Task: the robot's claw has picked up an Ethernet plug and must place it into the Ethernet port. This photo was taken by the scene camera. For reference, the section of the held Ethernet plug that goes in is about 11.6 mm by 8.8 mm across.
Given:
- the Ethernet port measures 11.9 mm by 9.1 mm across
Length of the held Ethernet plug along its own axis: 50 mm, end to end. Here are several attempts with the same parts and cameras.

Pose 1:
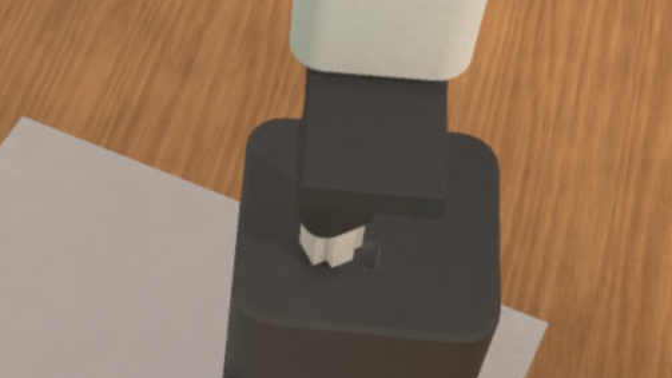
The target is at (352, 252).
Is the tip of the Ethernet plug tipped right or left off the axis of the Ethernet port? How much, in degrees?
1° right

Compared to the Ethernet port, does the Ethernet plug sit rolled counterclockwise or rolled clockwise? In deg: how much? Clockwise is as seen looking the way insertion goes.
30° counterclockwise

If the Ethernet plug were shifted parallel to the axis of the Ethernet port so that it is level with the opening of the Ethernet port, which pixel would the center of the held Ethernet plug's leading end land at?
(329, 248)

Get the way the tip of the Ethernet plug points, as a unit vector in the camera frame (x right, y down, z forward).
[0.05, 0.50, 0.86]

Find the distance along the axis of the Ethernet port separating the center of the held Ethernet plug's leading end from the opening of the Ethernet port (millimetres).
1.8

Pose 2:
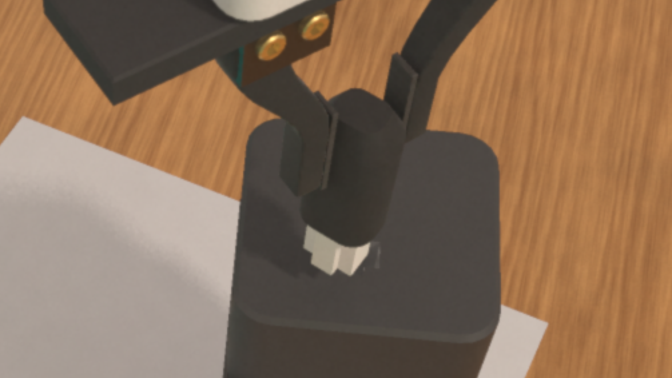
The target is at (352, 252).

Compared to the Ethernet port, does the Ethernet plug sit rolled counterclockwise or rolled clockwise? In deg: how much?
30° clockwise

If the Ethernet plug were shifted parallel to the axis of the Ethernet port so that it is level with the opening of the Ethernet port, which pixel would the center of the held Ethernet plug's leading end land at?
(330, 277)

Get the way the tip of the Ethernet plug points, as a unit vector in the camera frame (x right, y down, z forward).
[0.02, 0.50, 0.87]

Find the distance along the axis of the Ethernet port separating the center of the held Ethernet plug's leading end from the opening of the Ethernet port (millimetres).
10.3

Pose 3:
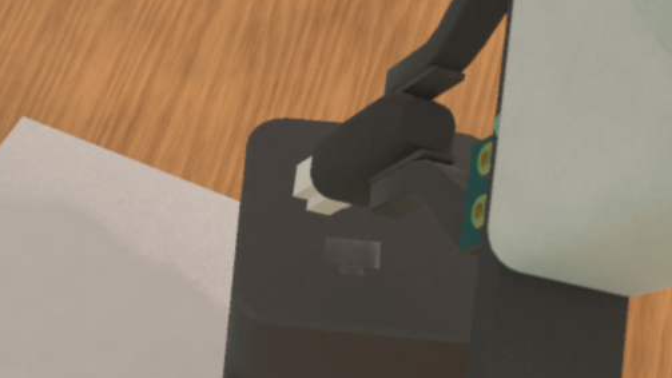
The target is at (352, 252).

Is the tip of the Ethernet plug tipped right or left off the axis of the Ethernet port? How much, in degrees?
20° left

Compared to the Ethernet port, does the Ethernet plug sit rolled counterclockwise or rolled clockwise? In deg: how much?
0°

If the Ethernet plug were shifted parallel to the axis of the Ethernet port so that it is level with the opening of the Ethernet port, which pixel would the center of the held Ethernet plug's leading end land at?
(311, 244)

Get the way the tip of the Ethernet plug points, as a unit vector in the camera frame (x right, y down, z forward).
[-0.26, 0.17, 0.95]

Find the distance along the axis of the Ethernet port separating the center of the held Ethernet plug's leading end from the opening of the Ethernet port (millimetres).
21.9

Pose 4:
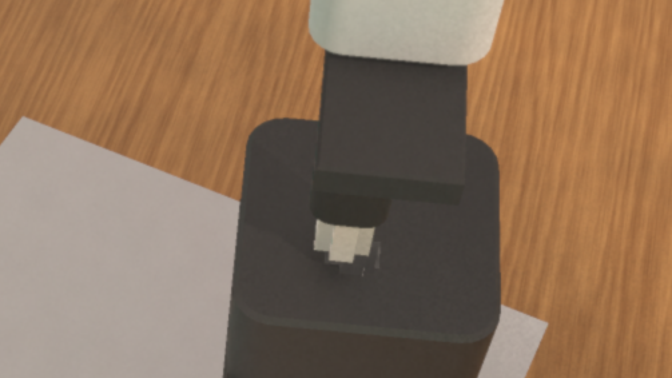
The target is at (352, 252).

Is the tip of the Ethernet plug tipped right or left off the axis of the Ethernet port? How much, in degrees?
0°

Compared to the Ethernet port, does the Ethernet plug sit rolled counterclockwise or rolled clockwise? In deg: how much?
1° clockwise

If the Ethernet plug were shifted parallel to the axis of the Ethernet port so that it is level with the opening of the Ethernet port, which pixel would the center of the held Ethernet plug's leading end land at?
(339, 251)

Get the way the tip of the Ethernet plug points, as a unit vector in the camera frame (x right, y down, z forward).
[0.01, 0.53, 0.85]

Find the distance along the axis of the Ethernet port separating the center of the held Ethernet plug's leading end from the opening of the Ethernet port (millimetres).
4.6

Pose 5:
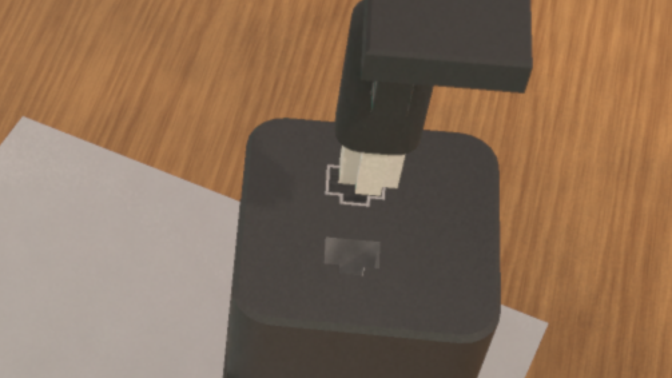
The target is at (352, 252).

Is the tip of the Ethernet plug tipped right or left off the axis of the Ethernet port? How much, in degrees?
0°

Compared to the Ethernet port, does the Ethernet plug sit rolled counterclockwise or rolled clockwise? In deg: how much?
0°

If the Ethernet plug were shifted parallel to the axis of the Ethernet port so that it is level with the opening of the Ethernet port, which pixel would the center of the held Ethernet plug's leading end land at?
(352, 252)

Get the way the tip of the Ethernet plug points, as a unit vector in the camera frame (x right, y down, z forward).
[0.01, 0.53, 0.85]

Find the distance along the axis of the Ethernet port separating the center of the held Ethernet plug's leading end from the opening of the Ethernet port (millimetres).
29.8

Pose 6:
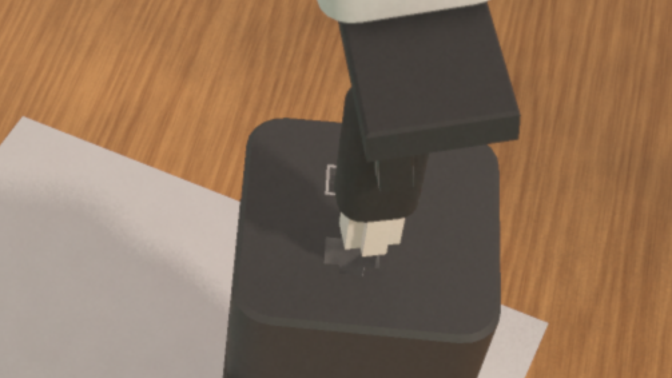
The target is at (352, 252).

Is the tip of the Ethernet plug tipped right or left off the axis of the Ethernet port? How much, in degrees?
1° right

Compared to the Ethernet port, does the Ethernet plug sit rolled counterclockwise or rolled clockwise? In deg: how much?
12° counterclockwise

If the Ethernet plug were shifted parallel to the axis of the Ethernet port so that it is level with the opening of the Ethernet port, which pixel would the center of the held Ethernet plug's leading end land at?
(363, 260)

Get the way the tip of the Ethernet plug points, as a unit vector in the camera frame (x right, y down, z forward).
[0.04, 0.52, 0.86]

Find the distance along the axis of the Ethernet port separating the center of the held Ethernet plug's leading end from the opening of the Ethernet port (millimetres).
10.4

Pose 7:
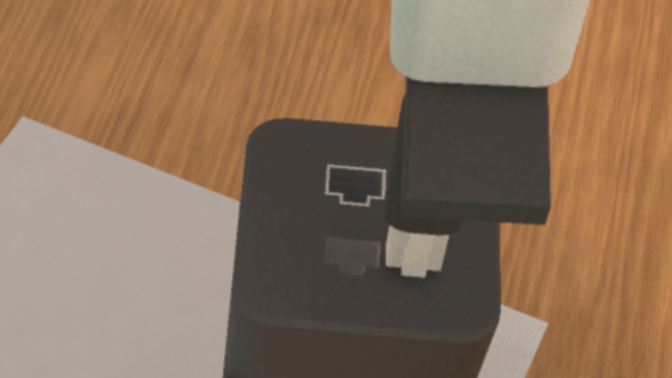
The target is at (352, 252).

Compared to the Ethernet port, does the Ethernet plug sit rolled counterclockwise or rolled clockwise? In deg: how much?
0°

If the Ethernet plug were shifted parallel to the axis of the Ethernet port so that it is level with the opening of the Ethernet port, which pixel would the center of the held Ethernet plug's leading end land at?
(412, 258)

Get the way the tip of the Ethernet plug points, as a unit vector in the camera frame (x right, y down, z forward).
[0.00, 0.64, 0.77]

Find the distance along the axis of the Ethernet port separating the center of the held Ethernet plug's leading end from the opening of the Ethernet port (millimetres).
0.6

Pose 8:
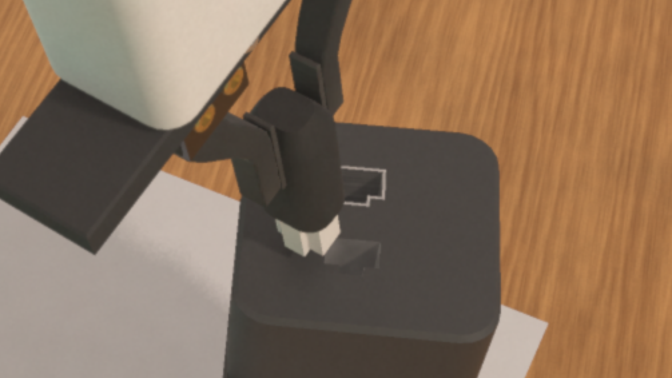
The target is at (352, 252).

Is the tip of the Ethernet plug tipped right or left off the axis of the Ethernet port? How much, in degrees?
9° right

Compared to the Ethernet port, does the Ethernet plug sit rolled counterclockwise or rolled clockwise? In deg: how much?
30° clockwise

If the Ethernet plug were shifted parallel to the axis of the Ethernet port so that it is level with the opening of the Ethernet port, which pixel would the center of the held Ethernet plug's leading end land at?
(307, 244)

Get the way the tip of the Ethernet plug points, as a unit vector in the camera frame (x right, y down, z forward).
[0.19, 0.44, 0.88]

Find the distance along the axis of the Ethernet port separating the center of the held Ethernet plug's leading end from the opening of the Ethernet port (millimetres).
5.0
